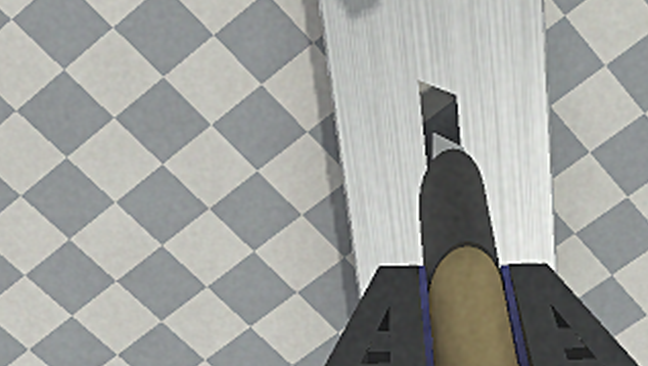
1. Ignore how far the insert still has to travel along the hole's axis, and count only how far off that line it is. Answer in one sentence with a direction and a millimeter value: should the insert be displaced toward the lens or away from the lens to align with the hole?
It should be displaced 3.3 mm away from the lens.

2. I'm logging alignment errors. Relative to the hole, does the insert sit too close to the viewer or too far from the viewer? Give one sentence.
It sits too close to the viewer.

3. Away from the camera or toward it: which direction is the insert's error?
Toward the camera.

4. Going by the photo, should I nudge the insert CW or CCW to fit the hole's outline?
Nudge it 5° CCW.
